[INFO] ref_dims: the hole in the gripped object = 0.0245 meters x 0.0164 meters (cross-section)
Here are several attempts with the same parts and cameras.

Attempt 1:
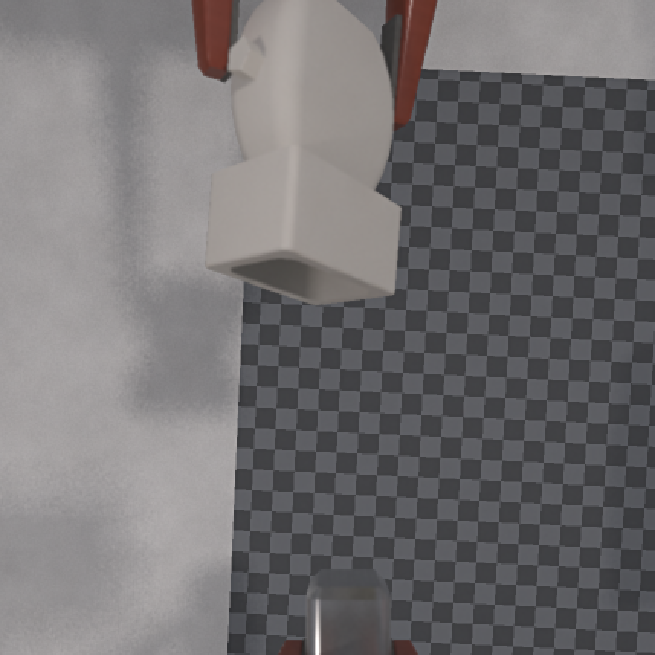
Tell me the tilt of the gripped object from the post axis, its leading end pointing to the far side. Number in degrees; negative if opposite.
0

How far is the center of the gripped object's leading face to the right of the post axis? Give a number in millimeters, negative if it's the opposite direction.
-9

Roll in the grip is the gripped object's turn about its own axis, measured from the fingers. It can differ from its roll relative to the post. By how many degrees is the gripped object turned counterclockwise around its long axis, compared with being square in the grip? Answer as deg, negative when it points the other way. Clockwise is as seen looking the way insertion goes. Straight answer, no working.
21

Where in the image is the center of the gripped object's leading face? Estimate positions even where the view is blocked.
(302, 281)

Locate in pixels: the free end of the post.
(348, 577)

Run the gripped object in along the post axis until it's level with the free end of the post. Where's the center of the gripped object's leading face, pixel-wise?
(302, 590)

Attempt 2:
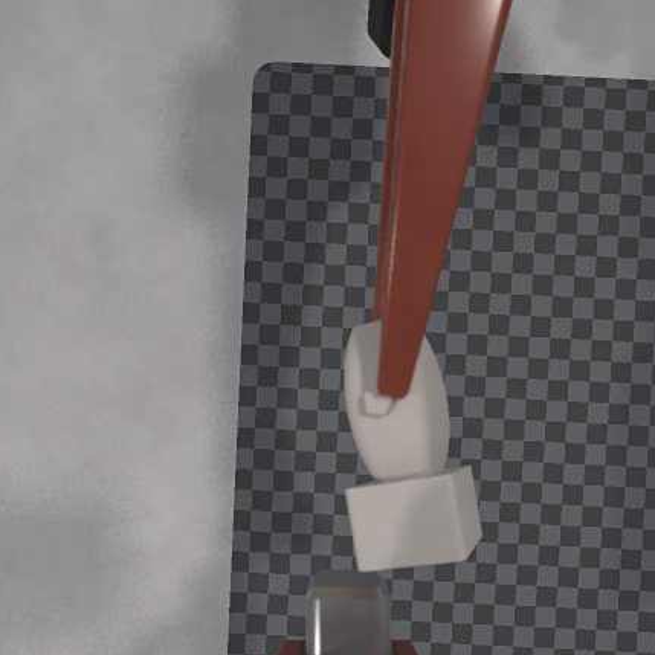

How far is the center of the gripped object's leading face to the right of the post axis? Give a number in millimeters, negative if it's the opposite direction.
16

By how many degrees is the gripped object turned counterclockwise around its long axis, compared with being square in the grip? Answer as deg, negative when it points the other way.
-17

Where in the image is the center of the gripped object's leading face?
(424, 553)

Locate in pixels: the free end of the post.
(348, 577)

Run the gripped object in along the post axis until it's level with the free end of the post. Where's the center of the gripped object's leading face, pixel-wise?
(424, 573)

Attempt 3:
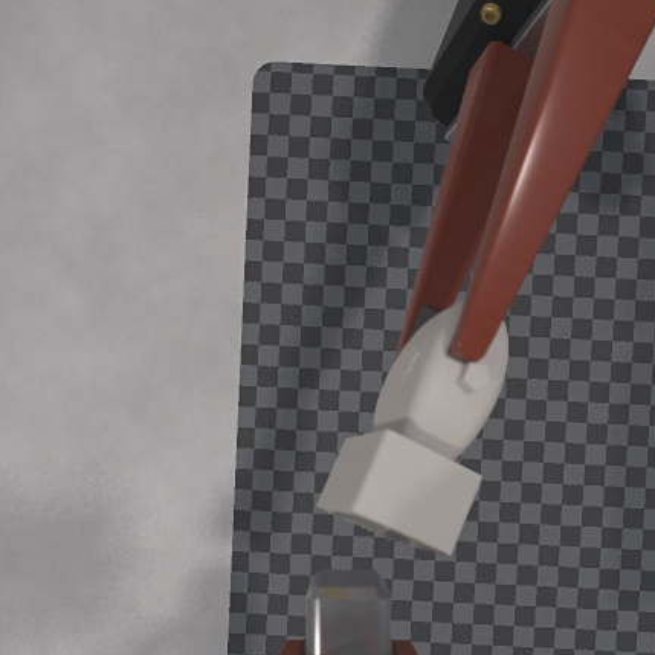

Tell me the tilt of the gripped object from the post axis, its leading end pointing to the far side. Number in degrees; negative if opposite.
-10

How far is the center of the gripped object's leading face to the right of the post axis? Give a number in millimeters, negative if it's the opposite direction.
6

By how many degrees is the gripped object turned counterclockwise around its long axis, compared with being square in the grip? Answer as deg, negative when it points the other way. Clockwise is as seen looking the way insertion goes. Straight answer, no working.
2

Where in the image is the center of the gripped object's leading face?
(378, 529)

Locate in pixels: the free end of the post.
(348, 577)

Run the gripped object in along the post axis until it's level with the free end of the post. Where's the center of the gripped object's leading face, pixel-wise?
(378, 577)

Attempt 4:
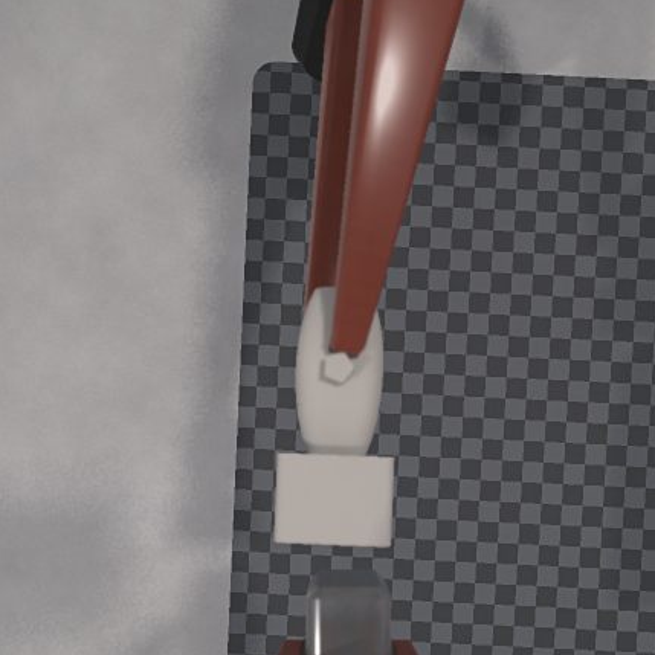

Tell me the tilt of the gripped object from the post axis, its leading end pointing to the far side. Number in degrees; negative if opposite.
0

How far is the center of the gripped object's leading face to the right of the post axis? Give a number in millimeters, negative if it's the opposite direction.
-3

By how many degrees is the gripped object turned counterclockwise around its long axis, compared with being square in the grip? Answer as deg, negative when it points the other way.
-13

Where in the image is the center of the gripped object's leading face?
(334, 536)

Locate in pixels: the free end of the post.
(348, 577)

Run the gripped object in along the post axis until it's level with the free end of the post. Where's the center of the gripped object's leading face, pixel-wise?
(334, 577)
